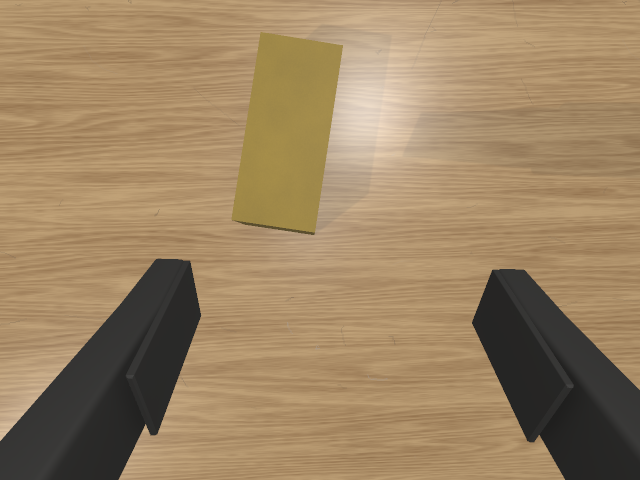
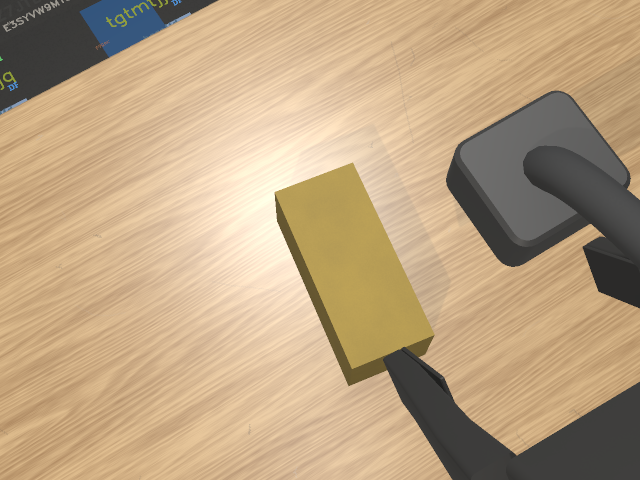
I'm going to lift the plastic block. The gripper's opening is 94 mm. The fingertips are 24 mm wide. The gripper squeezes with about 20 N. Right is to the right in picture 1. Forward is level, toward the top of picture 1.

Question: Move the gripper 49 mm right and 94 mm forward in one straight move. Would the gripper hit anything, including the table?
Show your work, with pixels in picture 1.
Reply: Path of the gripper's tip: [340, 292] to [485, 12]
Height above the table: 137 mm to 137 mm
Nothing is in the way.
Answer: No.

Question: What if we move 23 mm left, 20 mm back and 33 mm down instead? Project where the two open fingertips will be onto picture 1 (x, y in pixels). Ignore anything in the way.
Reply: [165, 329] and [390, 334]

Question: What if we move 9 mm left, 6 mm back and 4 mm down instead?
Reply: [171, 306] and [449, 313]

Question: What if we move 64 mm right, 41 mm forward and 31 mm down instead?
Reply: [373, 182] and [594, 189]

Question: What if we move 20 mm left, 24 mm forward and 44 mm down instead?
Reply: [183, 224] and [391, 230]
